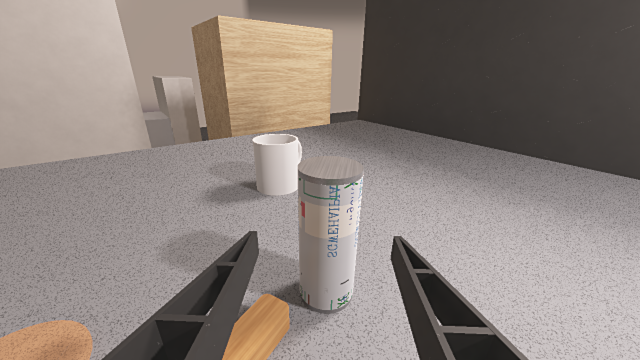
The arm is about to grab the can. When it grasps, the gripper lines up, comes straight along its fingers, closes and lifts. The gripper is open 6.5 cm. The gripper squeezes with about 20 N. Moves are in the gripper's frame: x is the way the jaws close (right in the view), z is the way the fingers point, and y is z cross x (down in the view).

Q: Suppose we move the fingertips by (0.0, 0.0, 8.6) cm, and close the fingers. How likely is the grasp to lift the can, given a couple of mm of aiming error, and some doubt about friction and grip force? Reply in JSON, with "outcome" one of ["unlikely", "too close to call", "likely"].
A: {"outcome": "too close to call"}

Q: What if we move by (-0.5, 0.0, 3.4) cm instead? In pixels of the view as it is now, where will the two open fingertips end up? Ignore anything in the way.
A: (264, 207) and (371, 211)

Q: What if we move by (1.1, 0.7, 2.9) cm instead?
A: (289, 222) and (397, 226)

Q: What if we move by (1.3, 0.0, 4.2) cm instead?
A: (295, 202) and (397, 205)
